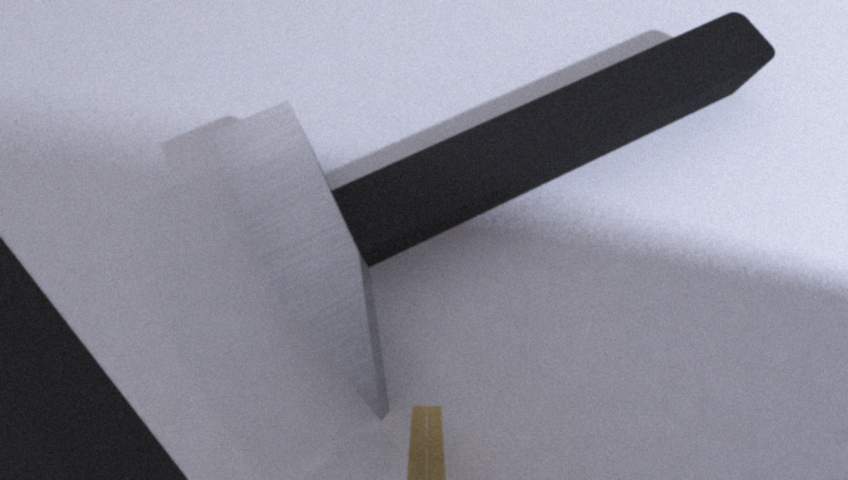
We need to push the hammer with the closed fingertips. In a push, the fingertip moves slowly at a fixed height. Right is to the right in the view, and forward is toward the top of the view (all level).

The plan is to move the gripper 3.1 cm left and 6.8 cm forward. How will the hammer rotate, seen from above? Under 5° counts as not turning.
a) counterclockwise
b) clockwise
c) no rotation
c
